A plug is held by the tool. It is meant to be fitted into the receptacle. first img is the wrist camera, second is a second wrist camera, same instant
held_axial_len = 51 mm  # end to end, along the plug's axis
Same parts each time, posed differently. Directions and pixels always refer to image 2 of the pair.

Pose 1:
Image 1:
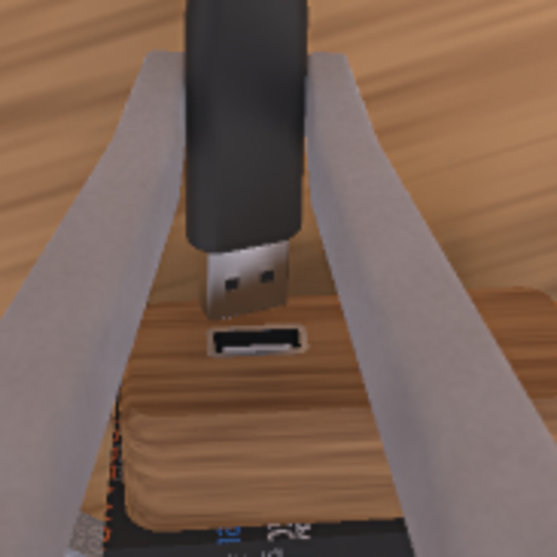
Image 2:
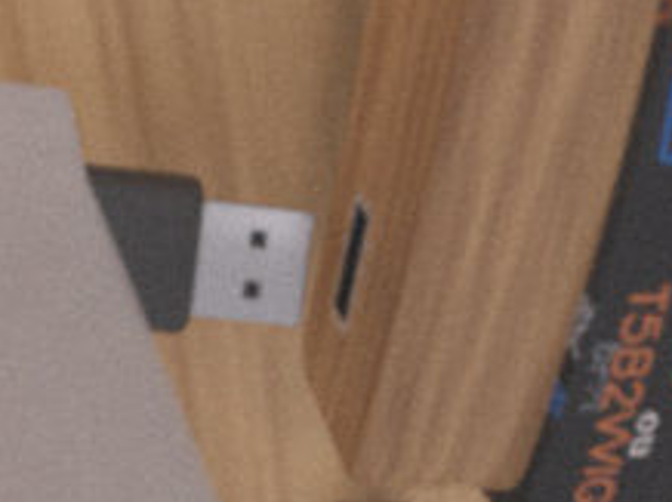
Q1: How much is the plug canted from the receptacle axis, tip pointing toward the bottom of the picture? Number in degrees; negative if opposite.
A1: +1
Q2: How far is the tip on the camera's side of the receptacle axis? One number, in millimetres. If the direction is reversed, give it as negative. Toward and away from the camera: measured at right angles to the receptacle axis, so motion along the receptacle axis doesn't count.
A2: -2.5

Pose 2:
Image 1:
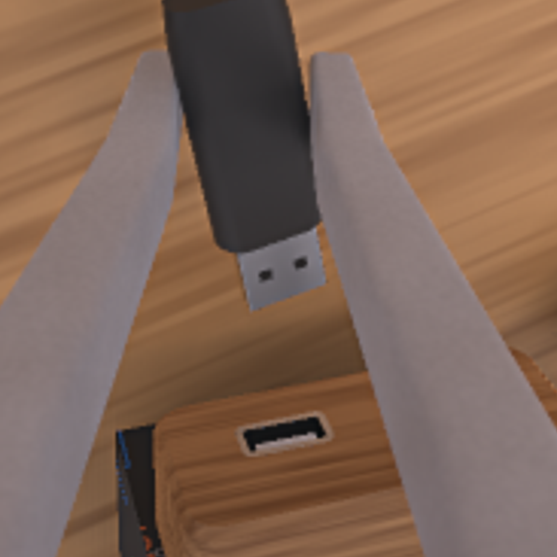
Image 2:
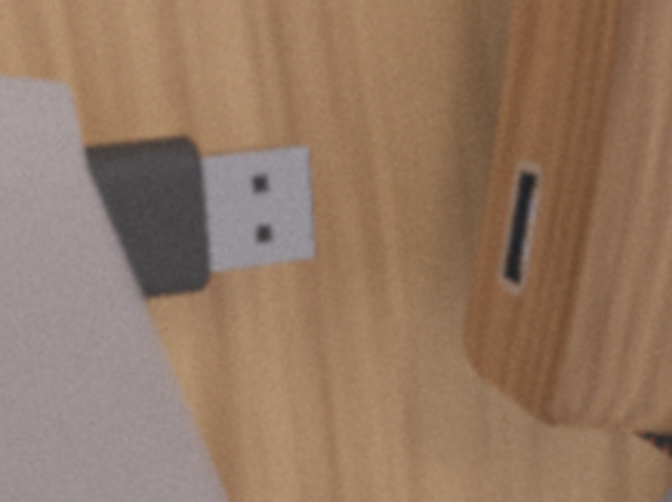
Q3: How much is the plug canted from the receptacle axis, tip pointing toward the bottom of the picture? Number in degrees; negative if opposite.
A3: -13
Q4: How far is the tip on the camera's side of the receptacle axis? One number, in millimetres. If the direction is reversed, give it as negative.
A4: -1.9

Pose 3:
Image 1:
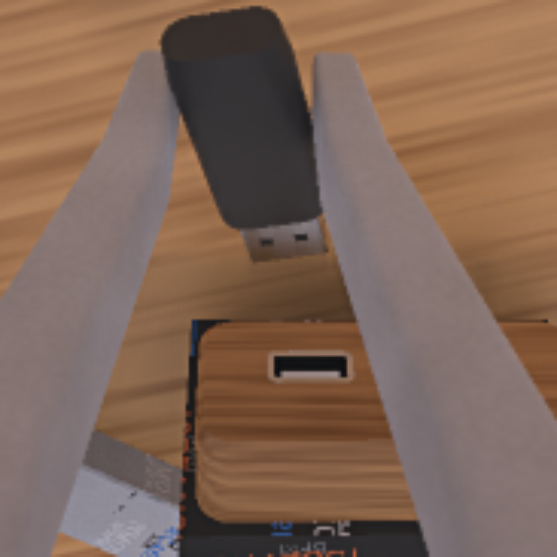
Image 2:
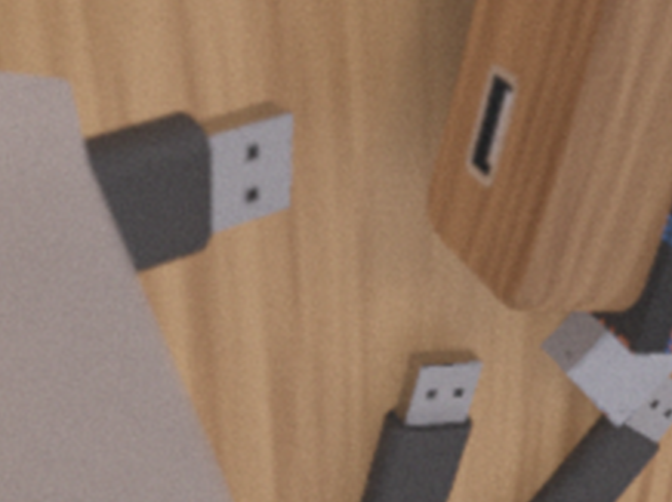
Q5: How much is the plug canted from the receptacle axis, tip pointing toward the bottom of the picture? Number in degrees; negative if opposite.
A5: -17
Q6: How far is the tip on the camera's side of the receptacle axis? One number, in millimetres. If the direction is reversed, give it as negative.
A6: +0.9
